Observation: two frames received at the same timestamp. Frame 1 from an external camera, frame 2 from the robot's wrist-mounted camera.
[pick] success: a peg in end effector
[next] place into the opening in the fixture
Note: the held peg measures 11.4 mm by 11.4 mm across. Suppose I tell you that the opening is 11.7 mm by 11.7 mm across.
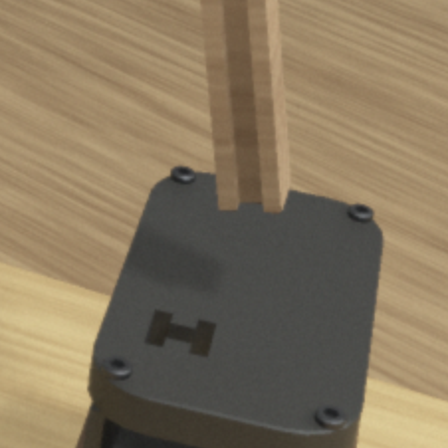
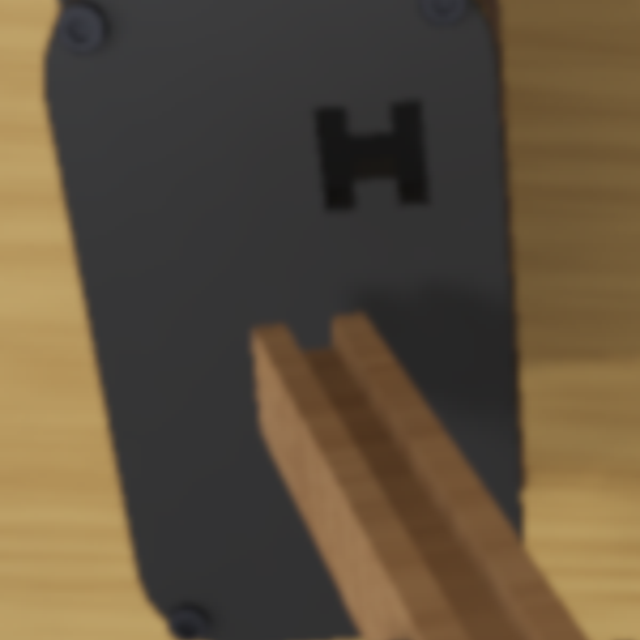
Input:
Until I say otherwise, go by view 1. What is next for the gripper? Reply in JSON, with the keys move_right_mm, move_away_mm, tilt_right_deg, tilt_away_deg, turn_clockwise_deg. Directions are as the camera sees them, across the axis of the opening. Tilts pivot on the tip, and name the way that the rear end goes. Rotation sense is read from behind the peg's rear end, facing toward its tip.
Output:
{"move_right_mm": -8.9, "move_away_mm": -14.2, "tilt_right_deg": 14, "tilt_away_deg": 0, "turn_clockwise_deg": -3}
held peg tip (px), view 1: (255, 198)
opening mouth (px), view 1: (180, 333)
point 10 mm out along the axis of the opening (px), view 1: (189, 286)
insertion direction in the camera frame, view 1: [-0.13, 0.90, 0.41]
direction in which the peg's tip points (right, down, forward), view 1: [0.11, 0.92, 0.37]
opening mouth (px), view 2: (372, 156)
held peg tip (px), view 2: (310, 370)
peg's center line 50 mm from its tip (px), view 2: (451, 610)
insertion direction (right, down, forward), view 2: [-0.09, -0.53, 0.84]
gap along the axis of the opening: 22.5 mm
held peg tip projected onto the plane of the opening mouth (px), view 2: (312, 287)
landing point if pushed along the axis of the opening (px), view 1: (235, 301)
